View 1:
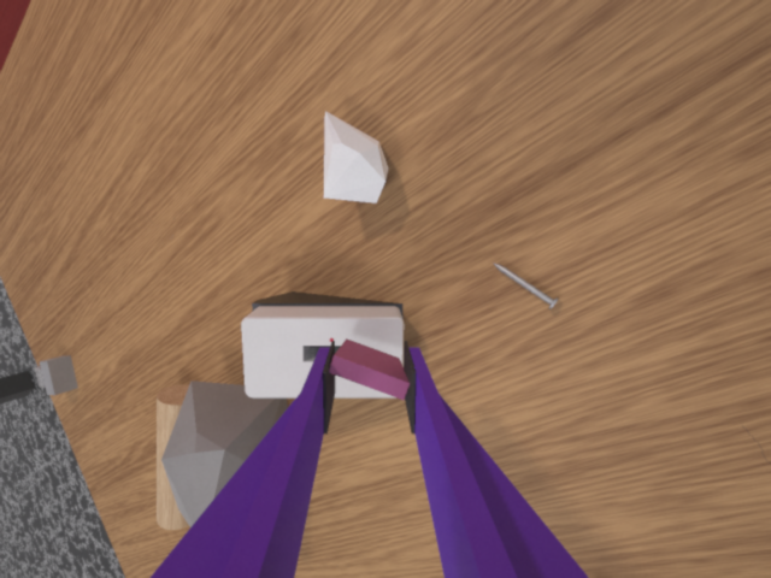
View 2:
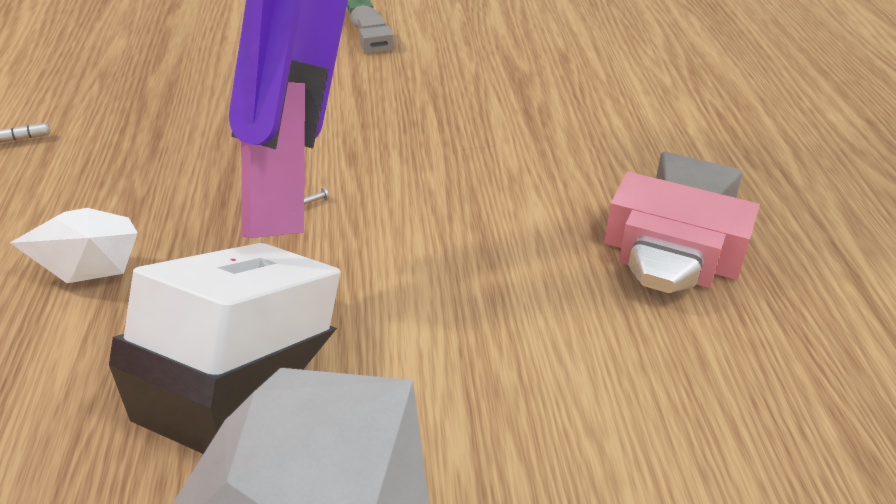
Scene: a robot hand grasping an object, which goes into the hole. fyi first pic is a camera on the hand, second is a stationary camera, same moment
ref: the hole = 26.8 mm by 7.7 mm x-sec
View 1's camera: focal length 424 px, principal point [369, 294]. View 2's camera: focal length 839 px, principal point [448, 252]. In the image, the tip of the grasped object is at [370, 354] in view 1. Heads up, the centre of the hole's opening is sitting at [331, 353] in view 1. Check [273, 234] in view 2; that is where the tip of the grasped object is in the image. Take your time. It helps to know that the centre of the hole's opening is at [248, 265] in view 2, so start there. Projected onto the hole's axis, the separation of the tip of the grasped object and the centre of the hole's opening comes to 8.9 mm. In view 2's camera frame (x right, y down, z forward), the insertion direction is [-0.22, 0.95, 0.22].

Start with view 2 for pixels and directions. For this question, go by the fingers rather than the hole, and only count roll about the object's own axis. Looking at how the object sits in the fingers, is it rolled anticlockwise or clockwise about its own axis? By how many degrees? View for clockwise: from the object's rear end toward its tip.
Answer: Clockwise, 20 deg

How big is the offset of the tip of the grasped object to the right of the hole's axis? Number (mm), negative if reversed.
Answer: 7.1

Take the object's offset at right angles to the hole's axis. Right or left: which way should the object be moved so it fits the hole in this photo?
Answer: left

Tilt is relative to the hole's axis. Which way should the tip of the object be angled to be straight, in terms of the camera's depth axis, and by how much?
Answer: Away from the camera, 6°

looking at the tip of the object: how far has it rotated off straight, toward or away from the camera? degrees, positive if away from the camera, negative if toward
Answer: -6°

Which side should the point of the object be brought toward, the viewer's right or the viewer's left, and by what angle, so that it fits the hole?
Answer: The viewer's left, 10°

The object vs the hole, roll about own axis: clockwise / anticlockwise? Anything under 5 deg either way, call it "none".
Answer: Clockwise

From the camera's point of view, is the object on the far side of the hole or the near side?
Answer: The far side

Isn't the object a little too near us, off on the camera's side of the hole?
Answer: No
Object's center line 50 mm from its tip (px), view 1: [369, 373]
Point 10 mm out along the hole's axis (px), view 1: [329, 361]
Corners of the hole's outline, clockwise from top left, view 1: [302, 345], [360, 345], [361, 361], [303, 361]
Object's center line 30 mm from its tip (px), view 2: [273, 155]
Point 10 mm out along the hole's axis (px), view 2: [252, 239]
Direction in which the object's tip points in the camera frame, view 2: [-0.03, 0.99, 0.16]
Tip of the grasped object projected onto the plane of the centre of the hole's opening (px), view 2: [269, 256]
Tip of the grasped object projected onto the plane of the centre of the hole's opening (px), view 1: [370, 347]

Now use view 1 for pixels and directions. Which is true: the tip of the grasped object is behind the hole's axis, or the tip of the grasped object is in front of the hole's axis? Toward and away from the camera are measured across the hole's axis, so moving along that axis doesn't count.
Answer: In front

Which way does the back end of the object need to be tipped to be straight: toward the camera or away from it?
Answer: The back end needs to be tipped away from the camera.

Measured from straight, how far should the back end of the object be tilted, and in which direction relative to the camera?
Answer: 11°, away from the camera
